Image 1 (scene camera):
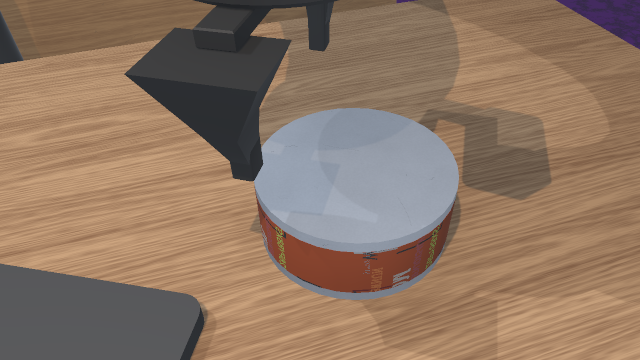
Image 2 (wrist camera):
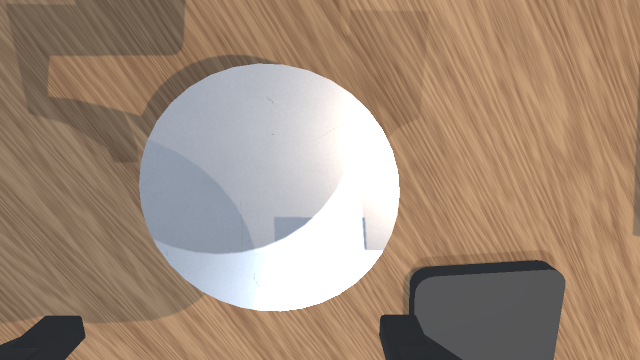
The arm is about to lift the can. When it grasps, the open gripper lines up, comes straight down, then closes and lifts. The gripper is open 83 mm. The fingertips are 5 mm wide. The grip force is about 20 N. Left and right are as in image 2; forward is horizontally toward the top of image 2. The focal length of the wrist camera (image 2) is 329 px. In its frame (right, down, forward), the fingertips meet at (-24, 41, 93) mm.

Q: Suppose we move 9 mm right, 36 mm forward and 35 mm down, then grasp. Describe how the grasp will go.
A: A finger hits the can on the way in.

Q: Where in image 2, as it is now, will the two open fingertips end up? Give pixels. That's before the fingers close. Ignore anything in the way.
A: (158, 172) and (390, 174)

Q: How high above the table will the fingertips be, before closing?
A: 23 mm
